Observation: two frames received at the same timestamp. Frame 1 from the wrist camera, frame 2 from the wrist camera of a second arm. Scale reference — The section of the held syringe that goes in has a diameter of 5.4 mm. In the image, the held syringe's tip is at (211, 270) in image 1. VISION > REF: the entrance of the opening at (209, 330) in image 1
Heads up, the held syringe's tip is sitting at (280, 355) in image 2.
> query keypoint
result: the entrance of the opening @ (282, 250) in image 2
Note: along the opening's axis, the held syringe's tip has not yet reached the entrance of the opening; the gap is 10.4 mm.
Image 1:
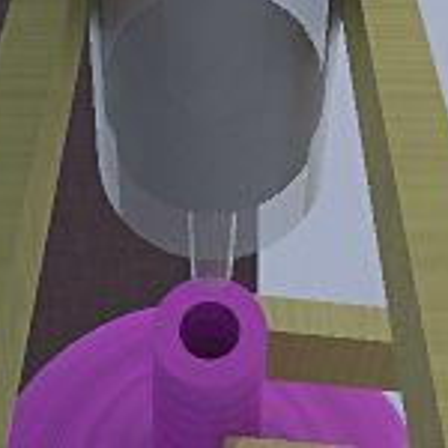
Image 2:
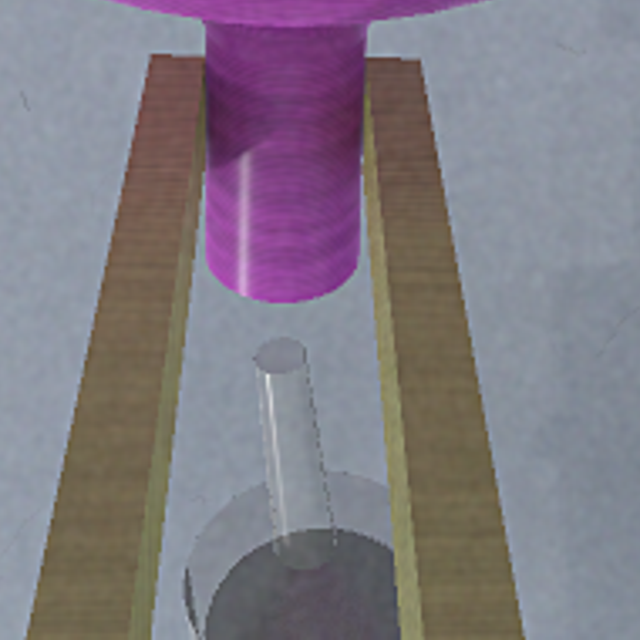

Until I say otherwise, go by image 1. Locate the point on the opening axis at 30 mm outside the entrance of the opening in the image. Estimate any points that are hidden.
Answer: (216, 146)

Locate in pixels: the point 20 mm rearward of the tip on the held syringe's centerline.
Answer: (212, 165)

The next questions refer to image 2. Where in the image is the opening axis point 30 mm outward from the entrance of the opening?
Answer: (277, 542)

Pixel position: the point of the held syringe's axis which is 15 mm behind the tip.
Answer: (299, 497)

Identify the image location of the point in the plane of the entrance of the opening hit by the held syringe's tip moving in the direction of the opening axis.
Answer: (282, 250)

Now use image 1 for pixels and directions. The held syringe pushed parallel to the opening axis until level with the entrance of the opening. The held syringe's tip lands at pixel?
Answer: (209, 330)

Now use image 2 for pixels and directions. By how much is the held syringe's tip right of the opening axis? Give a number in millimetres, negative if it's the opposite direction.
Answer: 0

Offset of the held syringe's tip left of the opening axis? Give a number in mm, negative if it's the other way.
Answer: 0

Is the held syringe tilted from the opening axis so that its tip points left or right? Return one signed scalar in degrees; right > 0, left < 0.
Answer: -7.0

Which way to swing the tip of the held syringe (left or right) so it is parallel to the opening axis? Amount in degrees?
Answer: 7.0 deg right

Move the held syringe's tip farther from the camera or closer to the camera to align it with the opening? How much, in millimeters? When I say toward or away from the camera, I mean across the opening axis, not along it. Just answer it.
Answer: 0 mm

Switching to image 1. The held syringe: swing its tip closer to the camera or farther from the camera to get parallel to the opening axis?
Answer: closer

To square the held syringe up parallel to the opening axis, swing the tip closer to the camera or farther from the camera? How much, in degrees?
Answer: 7.0 deg closer

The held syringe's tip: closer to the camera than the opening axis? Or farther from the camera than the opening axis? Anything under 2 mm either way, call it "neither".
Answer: neither
